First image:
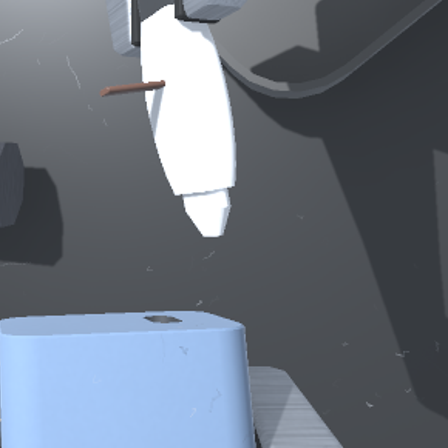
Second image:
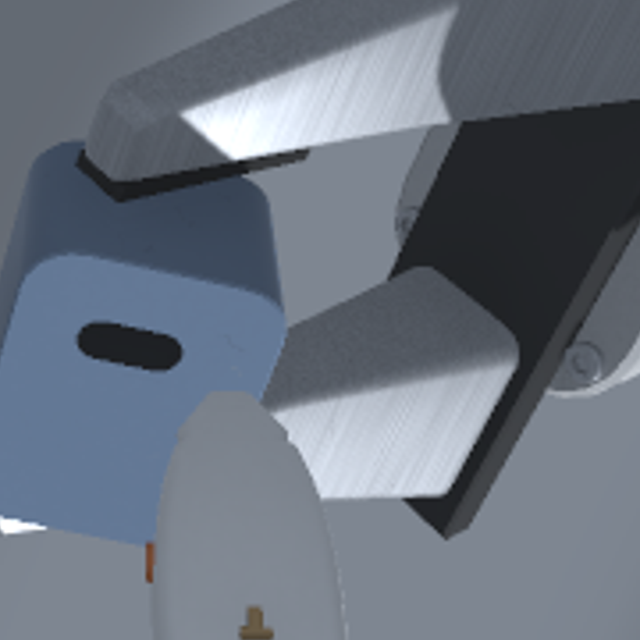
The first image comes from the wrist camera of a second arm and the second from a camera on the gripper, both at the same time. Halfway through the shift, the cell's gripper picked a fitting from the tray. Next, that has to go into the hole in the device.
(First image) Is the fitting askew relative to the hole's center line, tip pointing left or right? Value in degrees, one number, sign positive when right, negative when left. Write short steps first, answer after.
Tip at (213, 235)
30 mm back along its center line: (167, 9)
If it were straight, that would be at (193, 10)
The difference has a component of 26.4 px left
At about 7.71 px/mm, that's 26.4 / 7.71 = 3.4 mm
Its tail end leans asin(3.4 / 30) = 7° that way, so its tip points right
Answer: 7

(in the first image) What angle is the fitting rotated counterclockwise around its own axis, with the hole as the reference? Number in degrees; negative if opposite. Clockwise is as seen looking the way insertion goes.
13

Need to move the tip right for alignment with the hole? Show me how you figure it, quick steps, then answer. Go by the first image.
Tip at (213, 235), hole at (162, 319)
Gap along the axis ≈ 10.6 mm
Pushed straight in, it lands at (220, 322)
Its miss has a component of 58.0 px right
Scale that way ≈ 8.06 px/mm
Offset = 58.0 / 8.06 = 7.2 mm
Answer: no

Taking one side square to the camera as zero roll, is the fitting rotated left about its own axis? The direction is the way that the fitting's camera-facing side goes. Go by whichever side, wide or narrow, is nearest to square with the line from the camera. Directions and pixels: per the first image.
no

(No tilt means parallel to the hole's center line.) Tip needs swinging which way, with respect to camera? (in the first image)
Toward the camera.

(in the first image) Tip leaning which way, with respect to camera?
Away from the camera.

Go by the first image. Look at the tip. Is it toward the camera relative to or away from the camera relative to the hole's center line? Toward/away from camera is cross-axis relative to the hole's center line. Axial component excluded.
toward

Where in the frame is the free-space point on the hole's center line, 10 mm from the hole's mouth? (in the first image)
(156, 242)

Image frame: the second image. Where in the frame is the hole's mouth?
(129, 346)

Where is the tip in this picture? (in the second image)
(229, 397)

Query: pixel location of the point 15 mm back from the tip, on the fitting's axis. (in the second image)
(243, 575)

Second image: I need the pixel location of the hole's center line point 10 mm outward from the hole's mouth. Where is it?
(129, 433)

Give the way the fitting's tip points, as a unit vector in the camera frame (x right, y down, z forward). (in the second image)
[0.02, -0.63, 0.77]

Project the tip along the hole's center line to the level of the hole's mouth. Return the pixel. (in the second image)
(222, 306)

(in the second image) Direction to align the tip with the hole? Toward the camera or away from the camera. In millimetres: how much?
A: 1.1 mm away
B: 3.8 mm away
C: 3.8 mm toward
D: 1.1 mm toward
B

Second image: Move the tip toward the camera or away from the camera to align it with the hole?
away

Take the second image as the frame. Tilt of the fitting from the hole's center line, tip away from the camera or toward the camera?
toward
